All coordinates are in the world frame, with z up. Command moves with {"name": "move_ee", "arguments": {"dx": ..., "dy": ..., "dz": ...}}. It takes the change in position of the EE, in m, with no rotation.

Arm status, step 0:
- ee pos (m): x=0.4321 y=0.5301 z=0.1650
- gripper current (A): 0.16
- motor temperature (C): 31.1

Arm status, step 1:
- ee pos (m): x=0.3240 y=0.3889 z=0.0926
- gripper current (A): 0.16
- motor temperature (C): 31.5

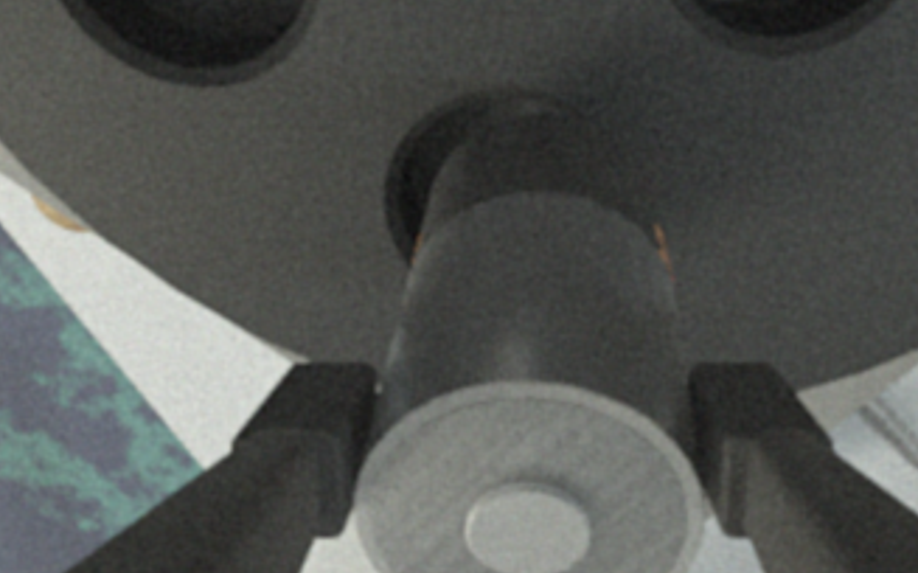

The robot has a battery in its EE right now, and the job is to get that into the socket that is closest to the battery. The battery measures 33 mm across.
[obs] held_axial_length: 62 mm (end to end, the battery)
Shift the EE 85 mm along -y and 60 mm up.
{"name": "move_ee", "arguments": {"dx": 0.0000, "dy": -0.0850, "dz": 0.0600}}
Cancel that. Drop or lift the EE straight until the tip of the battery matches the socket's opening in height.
{"name": "move_ee", "arguments": {"dx": 0.0000, "dy": 0.0000, "dz": -0.0105}}
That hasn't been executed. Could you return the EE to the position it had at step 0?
{"name": "move_ee", "arguments": {"dx": 0.1081, "dy": 0.1412, "dz": 0.0724}}
